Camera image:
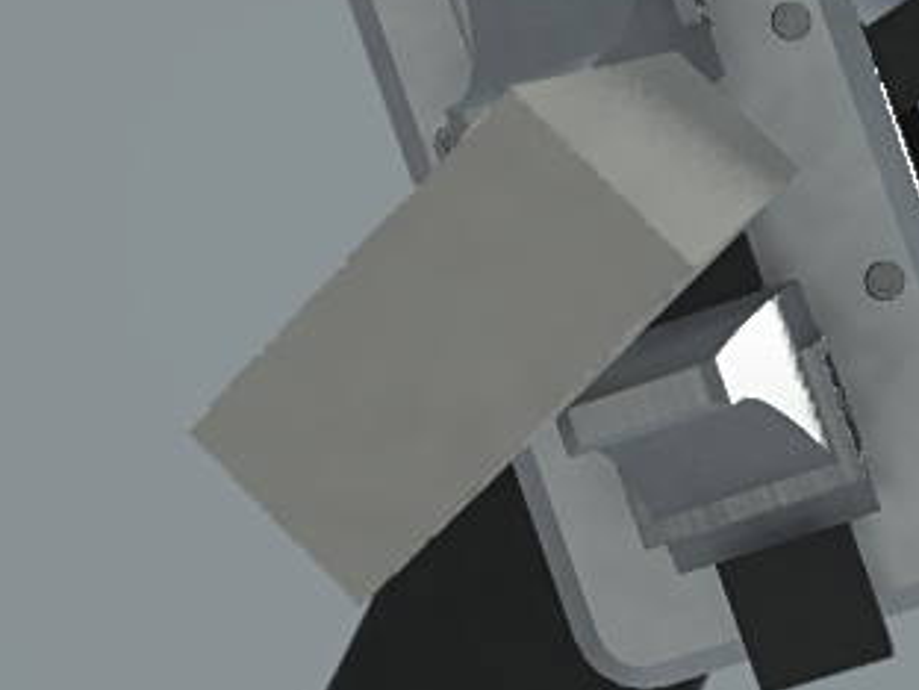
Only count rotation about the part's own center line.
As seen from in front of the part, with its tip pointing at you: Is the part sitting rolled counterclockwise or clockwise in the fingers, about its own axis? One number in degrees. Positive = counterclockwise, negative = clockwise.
26
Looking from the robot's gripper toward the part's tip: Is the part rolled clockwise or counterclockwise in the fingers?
Clockwise
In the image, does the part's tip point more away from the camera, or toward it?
Toward
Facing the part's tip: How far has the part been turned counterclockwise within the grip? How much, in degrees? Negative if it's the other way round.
26
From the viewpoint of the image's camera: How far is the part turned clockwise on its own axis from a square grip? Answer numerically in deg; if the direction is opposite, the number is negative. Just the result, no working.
-26
